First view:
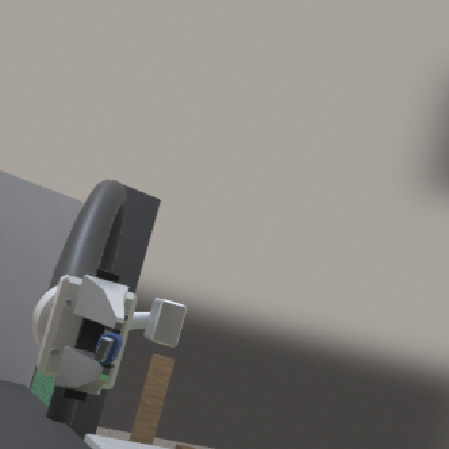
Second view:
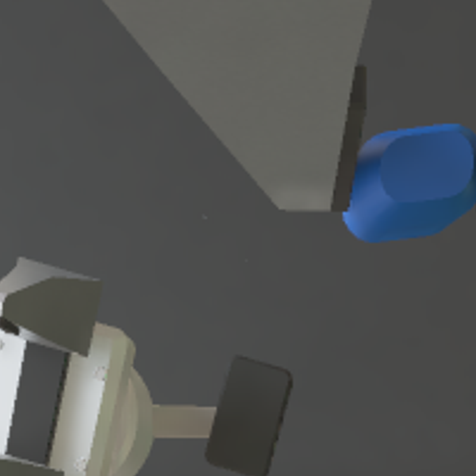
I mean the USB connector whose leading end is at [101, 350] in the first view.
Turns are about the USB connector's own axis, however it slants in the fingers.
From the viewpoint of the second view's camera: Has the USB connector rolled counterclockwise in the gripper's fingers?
yes
